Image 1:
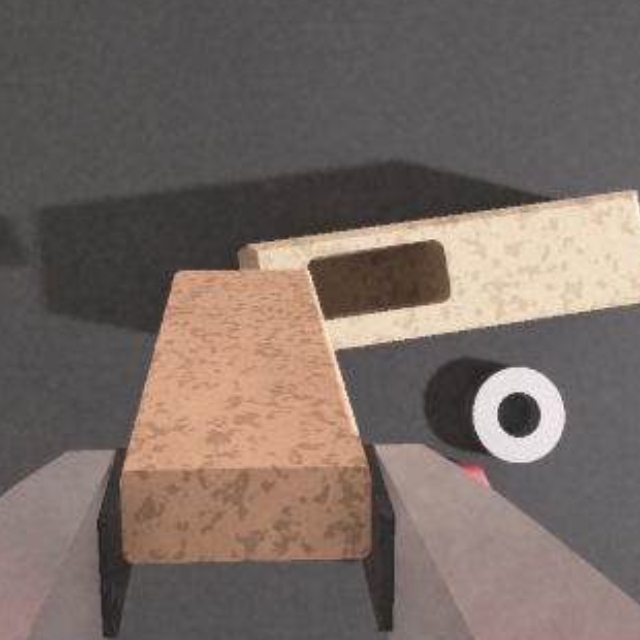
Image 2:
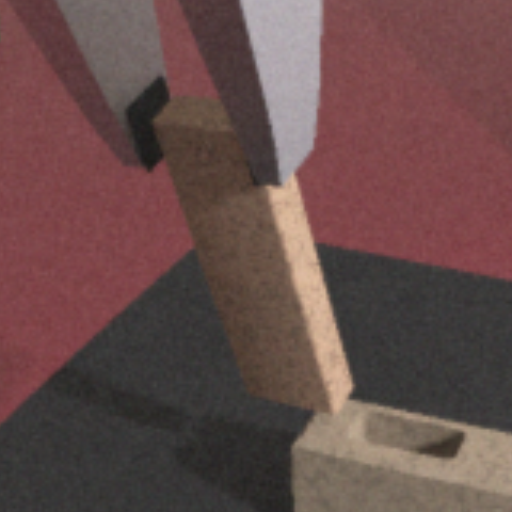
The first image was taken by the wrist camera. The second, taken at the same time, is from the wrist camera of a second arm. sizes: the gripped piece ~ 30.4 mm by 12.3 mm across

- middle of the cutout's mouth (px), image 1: [379, 279]
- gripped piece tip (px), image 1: [242, 296]
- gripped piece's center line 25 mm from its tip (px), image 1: [243, 330]
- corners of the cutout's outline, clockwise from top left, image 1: [305, 257], [442, 237], [453, 301], [315, 322]
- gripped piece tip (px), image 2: [300, 389]
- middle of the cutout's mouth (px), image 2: [405, 434]
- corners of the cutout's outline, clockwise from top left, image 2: [360, 408], [468, 431], [453, 461], [342, 436]
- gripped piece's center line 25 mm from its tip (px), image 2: [280, 329]
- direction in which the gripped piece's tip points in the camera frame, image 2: [0.08, 0.68, 0.73]
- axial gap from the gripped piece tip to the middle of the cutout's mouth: 7.0 mm
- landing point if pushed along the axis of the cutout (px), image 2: [300, 409]
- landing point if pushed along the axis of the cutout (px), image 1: [240, 296]
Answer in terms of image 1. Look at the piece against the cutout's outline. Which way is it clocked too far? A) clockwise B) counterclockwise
A
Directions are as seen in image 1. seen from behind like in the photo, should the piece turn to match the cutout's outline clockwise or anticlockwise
anticlockwise
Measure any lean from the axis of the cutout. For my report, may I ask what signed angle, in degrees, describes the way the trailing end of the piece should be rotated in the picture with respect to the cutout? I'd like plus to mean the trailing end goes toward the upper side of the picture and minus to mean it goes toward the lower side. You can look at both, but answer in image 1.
+16.5°
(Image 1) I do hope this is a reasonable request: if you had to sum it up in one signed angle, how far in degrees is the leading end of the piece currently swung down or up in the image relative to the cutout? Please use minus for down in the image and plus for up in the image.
+16.5°
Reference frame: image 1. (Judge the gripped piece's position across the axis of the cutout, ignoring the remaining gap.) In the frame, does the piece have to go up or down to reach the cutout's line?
It has to go up in the frame.
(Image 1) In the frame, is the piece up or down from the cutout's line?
It's down from the line in the frame.
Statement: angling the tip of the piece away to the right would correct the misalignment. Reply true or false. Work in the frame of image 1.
false
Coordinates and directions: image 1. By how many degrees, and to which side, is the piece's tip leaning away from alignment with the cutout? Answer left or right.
4.0 degrees, right
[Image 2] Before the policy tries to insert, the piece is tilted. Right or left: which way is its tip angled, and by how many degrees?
Right, 11.4 degrees
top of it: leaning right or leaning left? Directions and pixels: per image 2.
left
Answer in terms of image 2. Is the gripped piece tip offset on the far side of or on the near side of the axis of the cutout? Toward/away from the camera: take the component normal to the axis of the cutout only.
far side
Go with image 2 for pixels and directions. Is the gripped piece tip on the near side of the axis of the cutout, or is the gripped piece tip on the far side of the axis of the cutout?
far side
